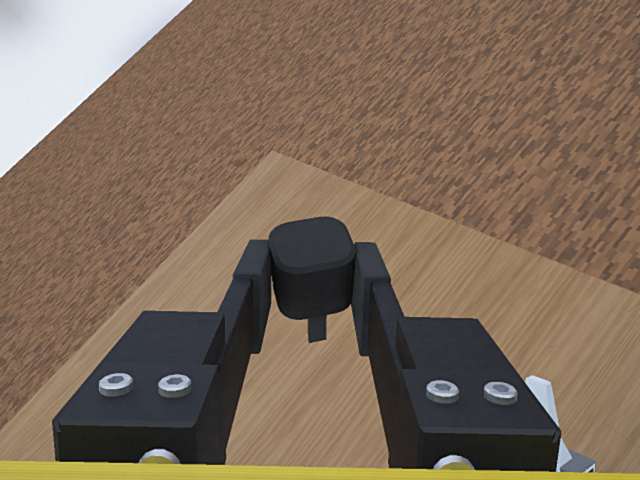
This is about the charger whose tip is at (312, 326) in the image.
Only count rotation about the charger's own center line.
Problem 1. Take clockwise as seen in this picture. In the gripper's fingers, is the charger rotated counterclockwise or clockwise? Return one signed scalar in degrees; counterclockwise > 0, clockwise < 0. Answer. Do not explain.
15
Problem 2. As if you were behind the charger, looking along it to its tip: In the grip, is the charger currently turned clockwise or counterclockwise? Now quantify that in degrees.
15° counterclockwise
